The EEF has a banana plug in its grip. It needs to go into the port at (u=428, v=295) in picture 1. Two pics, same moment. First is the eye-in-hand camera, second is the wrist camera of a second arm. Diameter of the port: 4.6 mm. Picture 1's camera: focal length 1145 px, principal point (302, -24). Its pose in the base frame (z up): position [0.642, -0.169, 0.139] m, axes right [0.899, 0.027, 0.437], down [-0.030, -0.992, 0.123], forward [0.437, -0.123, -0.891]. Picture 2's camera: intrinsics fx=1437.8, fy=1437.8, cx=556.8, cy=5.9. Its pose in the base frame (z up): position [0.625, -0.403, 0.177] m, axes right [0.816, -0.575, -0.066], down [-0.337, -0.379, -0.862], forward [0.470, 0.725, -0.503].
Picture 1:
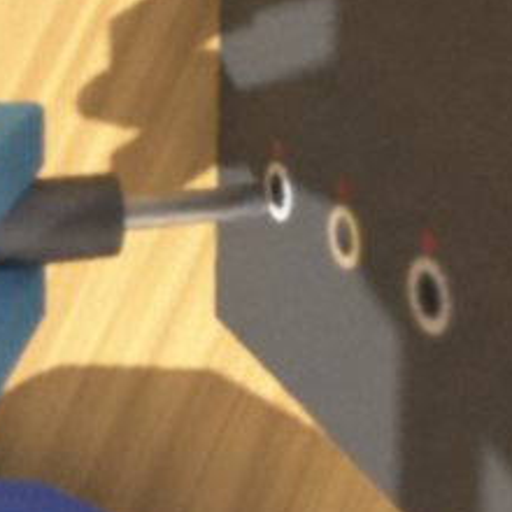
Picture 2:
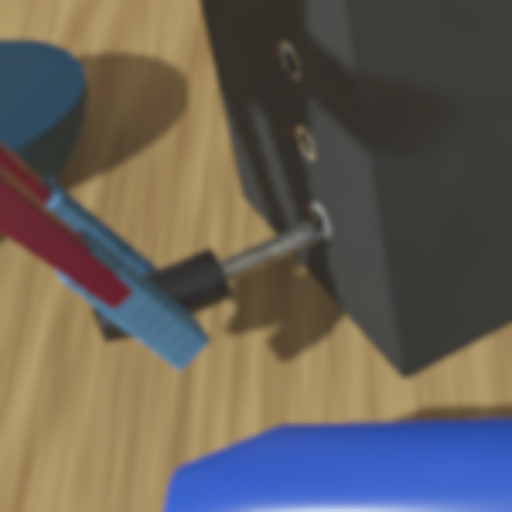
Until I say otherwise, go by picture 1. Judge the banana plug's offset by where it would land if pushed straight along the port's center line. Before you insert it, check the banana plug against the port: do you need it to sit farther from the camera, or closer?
Closer

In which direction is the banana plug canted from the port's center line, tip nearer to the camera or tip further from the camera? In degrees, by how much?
further, 1 degree

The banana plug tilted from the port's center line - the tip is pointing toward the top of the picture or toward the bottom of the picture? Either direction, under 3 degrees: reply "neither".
neither

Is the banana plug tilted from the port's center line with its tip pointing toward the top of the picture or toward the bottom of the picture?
down
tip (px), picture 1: (261, 199)
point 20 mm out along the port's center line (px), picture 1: (226, 331)
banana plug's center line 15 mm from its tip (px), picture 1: (139, 211)
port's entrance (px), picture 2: (290, 60)
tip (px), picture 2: (315, 231)
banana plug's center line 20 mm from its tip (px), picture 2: (208, 278)
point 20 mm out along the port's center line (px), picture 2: (175, 106)
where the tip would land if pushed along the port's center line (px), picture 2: (324, 227)
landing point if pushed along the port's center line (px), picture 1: (274, 198)

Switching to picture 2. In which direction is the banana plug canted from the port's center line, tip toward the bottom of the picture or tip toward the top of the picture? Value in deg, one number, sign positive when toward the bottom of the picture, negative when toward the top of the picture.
1
